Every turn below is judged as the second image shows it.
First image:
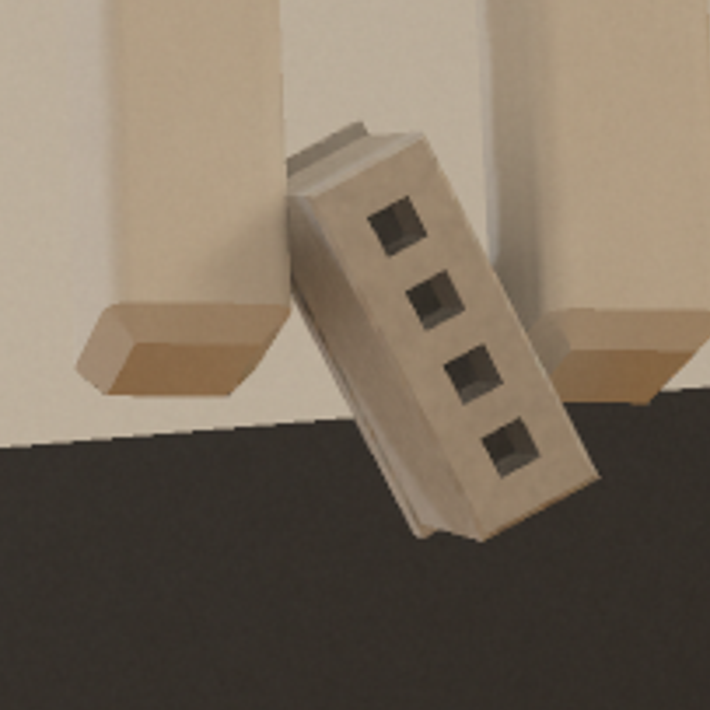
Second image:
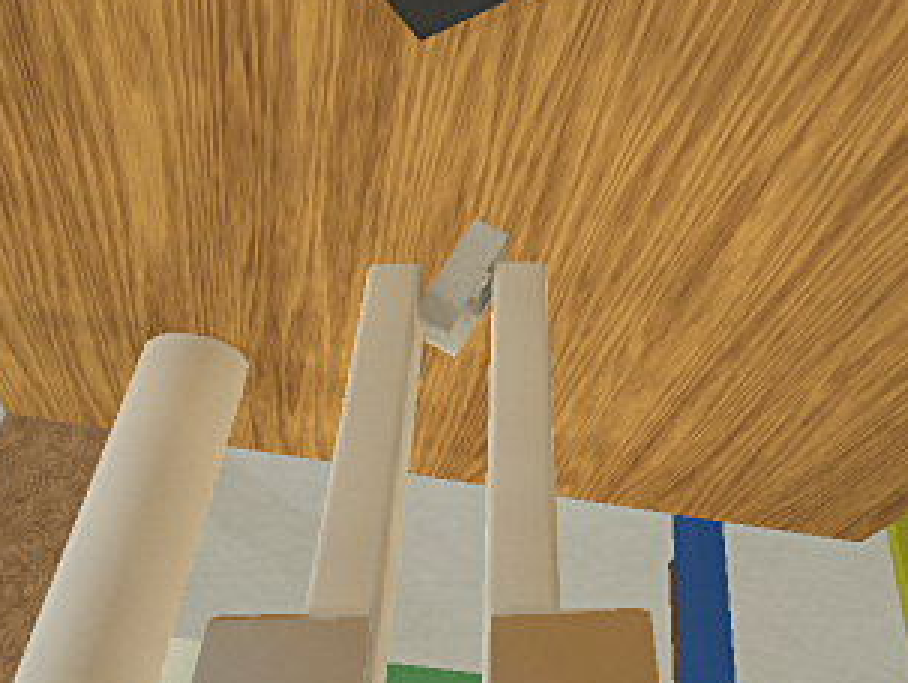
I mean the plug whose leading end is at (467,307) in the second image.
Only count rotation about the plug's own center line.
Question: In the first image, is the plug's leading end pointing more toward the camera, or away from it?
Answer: toward
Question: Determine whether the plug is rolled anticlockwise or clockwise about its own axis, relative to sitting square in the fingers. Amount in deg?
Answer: clockwise, 29°
